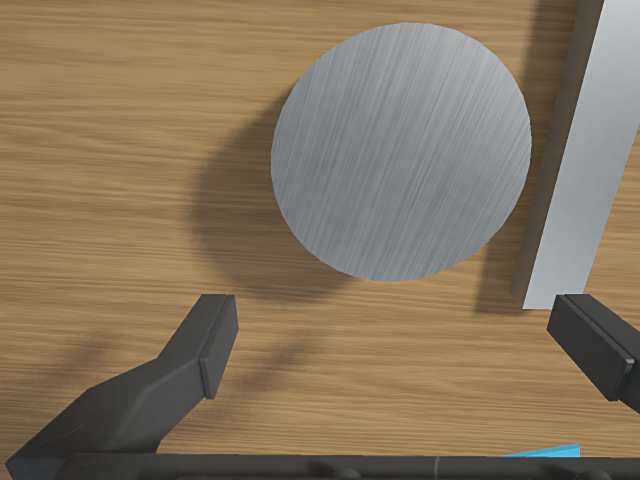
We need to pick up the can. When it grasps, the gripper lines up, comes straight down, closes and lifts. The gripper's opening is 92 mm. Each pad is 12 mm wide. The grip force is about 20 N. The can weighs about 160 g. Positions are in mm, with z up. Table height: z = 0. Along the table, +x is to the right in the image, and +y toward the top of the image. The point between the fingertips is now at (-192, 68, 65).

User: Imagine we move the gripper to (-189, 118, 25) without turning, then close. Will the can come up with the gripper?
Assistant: Yes.
